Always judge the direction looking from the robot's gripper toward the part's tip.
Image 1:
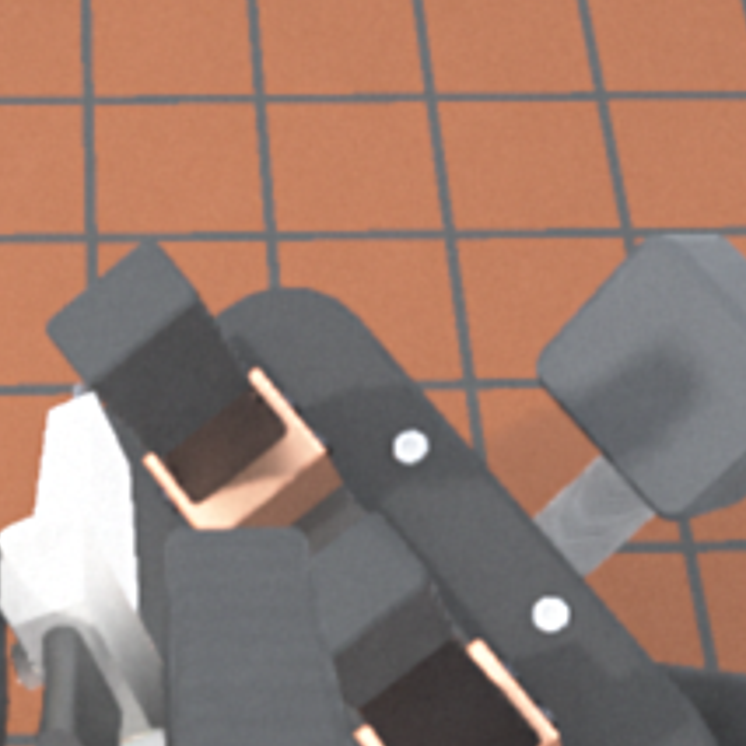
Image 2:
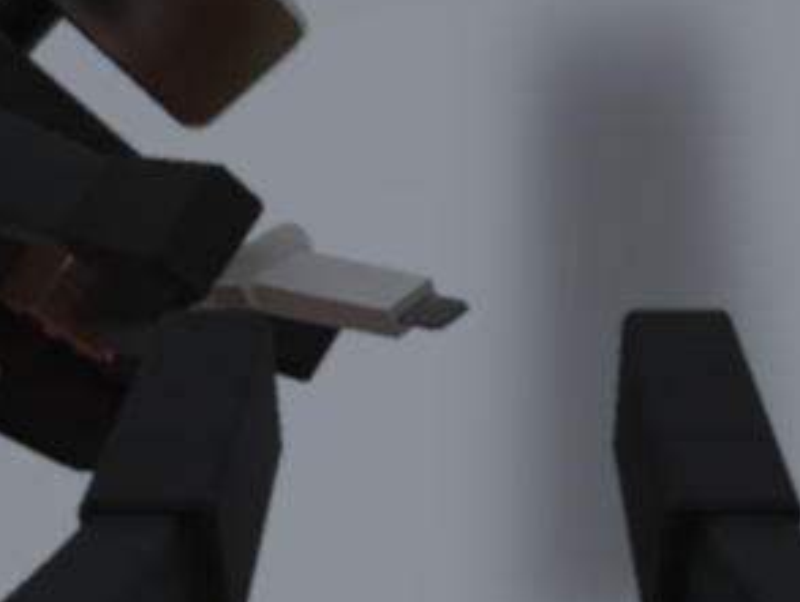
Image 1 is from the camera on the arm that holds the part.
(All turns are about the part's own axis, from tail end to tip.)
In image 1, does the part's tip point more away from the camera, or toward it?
away
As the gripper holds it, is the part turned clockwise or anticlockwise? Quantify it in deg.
anticlockwise, 24.5°
